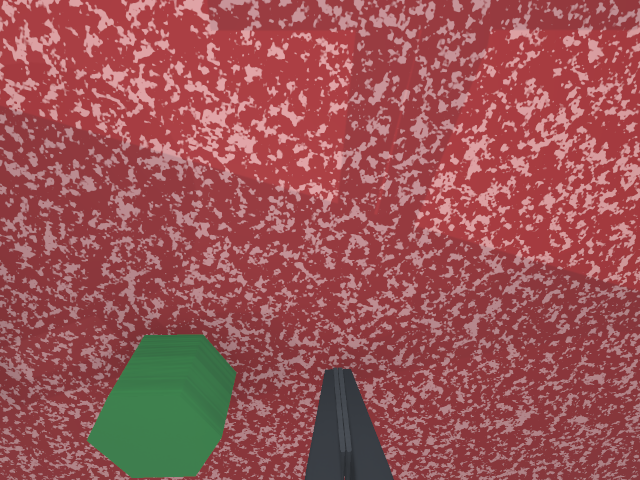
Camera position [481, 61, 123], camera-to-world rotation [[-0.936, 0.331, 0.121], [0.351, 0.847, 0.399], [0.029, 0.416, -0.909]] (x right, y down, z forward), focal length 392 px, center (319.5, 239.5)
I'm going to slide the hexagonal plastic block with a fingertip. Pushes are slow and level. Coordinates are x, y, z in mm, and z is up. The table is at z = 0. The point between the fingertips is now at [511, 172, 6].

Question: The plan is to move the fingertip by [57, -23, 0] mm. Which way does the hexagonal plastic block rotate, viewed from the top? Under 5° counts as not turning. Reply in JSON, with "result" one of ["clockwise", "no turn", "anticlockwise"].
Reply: {"result": "no turn"}

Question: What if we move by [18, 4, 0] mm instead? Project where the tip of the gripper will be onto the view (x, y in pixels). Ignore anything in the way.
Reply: [297, 400]

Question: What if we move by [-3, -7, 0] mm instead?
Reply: [337, 365]
